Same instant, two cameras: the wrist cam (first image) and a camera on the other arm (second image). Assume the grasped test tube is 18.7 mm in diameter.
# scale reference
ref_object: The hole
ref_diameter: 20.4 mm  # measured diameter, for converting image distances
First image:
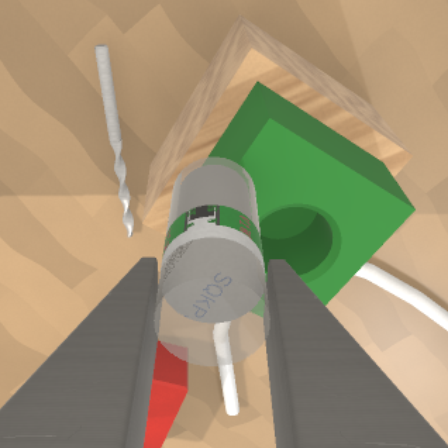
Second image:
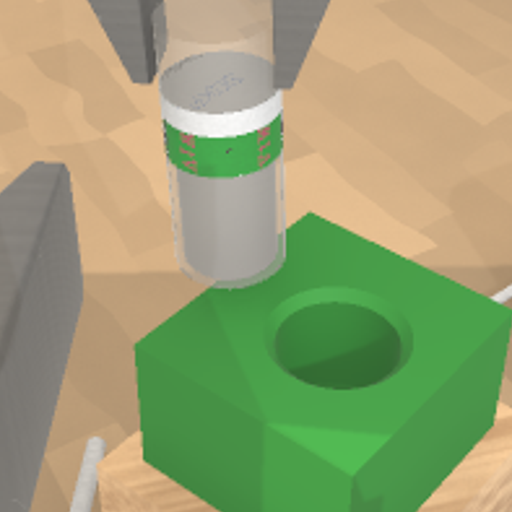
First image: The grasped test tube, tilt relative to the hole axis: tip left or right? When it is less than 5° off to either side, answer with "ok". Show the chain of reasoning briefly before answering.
Tip at (213, 194)
30 mm back along its center line: (212, 268)
If it were straight, that would be at (219, 268)
The difference has a component of 6.6 px left
At about 5.43 px/mm, that's 6.6 / 5.43 = 1.2 mm
Its back end leans asin(1.2 / 30) = 2° that way, so its tip points right
Answer: ok
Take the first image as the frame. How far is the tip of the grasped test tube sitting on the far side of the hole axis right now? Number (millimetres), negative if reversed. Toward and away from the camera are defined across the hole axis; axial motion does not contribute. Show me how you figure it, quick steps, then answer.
The first image: tip at (213, 194), hole at (292, 247)
The second image: tip at (231, 257), hole at (338, 335)
Let g be the gap along the axis, d the offset away from the first image's camera, and s the offset to the right in the first image
s ≈ -15.8 mm
In the first image it looks -16.5 mm out along the axis: 0.55 g + 0.83 d + 0.09 s = -16.5
In the second image it looks 12.1 mm out along the axis: 0.74 g - 0.67 d + 0.12 s = 12.1
Solving: g = 1.5 mm, d = -19.2 mm
Answer: -19.2
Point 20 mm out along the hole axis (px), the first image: (306, 296)
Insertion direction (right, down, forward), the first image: [-0.01, -0.59, 0.81]
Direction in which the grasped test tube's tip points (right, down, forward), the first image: [0.03, -0.59, 0.80]
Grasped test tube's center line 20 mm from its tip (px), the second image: (225, 159)
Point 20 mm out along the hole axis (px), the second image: (344, 236)
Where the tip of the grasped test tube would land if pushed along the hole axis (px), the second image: (231, 264)
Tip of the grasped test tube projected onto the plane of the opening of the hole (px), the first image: (213, 190)
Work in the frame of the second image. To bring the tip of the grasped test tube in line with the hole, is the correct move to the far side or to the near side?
Near side
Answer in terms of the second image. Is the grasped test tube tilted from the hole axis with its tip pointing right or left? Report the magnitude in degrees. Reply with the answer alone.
2° right
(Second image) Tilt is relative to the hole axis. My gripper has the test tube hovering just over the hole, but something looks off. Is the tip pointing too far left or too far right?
Too far right.
